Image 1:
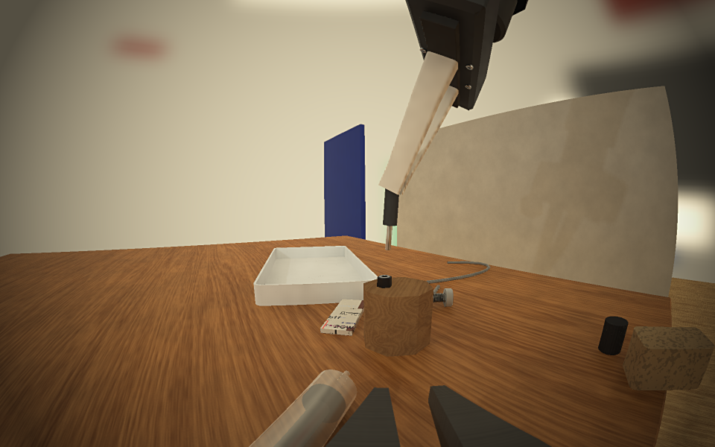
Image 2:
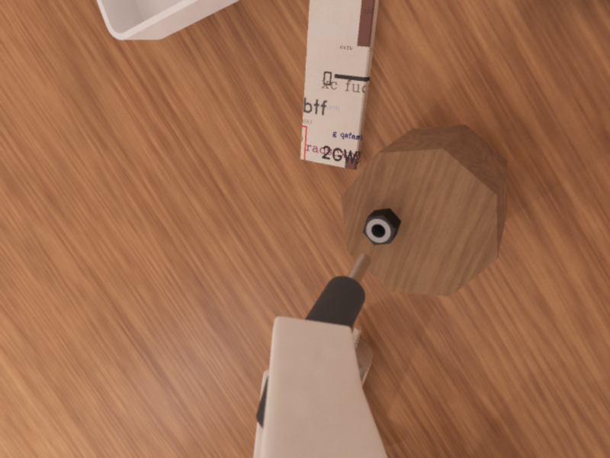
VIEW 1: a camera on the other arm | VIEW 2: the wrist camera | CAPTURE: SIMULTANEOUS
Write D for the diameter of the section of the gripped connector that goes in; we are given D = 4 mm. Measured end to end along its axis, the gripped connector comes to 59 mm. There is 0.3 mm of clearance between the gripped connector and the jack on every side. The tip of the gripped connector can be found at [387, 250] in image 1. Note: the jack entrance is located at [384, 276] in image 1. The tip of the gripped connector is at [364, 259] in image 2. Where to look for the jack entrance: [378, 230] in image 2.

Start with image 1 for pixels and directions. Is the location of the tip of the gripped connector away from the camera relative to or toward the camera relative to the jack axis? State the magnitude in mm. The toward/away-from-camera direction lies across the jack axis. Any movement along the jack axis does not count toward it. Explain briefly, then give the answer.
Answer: Image 1: tip at [387, 250], jack at [384, 276]
Image 2: tip at [364, 259], jack at [378, 230]
Let g be the gap along the axis, d the offset away from image 1's camera, and s the offset to the right in image 1
s ≈ 2.3 mm
In image 1 it looks 18.8 mm out along the axis: 0.97 g + 0.26 d = 18.8
In image 2 it looks 8.4 mm out along the axis: 0.47 g - 0.73 d - 0.5 s = 8.4
Solving: g = 19.5 mm, d = -0.5 mm
Answer: toward, 0.5 mm
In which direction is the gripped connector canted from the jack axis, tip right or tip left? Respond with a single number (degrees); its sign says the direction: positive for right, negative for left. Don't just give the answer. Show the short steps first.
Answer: Tip at [387, 250]
30 mm back along its center line: [391, 207]
If it were straight, that would be at [387, 207]
The difference has a component of 3.1 px right
At about 1.43 px/mm, that's 3.1 / 1.43 = 2.2 mm
Its back end leans asin(2.2 / 30) = 4° that way, so its tip points left
Answer: -4
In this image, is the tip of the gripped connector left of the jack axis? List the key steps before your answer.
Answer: Tip at [387, 250], jack at [384, 276]
Gap along the axis ≈ 19.6 mm
Pushed straight in, it lands at [387, 276]
Its miss has a component of 3.2 px right
Scale that way ≈ 1.38 px/mm
Offset = 3.2 / 1.38 = 2.3 mm
Answer: no
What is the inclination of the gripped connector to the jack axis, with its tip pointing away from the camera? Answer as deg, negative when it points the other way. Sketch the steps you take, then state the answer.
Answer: If it were straight, the gripped connector would be seen about 80° from end-on
It's seen about 77° from end-on
Its back end leans 80 - 77 = 3° toward the camera, so its tip points away from the camera
Answer: 3
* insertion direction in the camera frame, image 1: [0.01, 1.00, 0.07]
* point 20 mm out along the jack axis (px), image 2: [356, 256]
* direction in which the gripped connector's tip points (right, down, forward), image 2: [0.37, -0.41, 0.83]
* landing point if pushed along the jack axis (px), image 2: [385, 233]
